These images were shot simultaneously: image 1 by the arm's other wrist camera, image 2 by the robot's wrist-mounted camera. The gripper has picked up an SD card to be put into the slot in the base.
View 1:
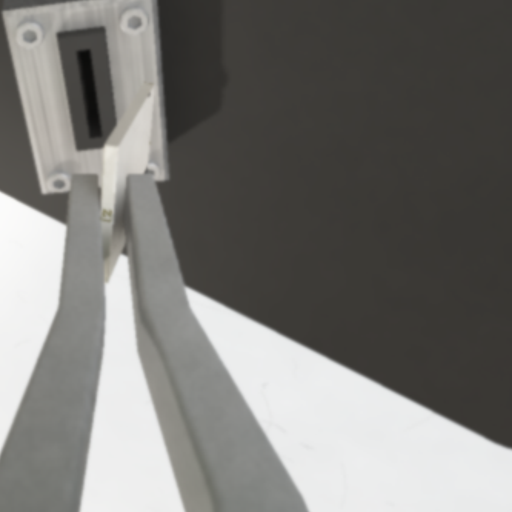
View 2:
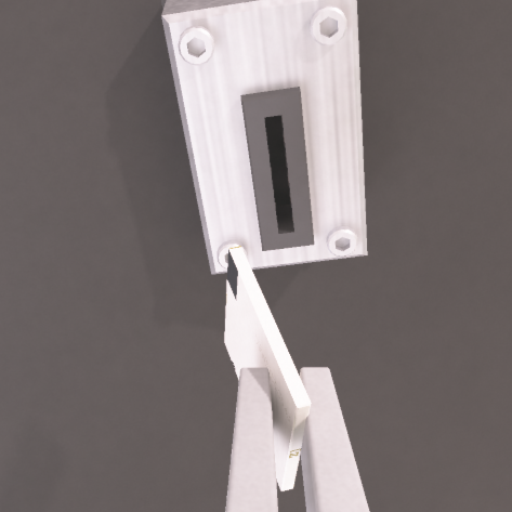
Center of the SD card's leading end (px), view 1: [144, 140]
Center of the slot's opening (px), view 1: [89, 95]
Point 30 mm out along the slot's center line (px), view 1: [94, 176]
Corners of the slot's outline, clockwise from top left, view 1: [75, 50], [90, 48], [102, 137], [89, 138]
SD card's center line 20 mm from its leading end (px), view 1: [122, 184]
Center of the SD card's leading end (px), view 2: [231, 296]
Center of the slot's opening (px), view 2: [280, 177]
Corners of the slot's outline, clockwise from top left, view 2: [264, 117], [281, 114], [294, 232], [278, 234]
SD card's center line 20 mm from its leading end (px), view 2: [268, 387]
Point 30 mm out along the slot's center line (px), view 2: [289, 254]
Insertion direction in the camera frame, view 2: [0.00, -0.60, 0.80]
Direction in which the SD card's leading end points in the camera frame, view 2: [-0.29, -0.74, 0.61]
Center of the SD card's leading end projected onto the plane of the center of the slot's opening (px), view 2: [231, 216]
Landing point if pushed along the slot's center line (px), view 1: [132, 64]
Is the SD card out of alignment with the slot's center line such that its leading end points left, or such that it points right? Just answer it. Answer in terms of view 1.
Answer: Right
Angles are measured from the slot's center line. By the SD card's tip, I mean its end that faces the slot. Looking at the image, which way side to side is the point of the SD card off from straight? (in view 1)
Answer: Right
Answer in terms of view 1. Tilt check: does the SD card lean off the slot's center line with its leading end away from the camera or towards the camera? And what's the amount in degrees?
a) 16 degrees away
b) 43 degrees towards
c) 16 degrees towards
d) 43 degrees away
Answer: a
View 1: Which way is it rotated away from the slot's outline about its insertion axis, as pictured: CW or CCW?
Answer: CW
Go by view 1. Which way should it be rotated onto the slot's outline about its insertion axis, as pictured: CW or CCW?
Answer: CCW
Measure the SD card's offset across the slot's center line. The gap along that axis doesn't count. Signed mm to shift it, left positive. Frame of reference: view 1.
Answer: 10.7 mm
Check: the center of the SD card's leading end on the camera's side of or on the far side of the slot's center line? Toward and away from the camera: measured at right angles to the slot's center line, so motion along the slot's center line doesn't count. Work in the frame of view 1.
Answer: Camera's side
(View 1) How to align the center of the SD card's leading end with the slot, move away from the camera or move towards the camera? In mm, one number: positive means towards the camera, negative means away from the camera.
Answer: -7.3
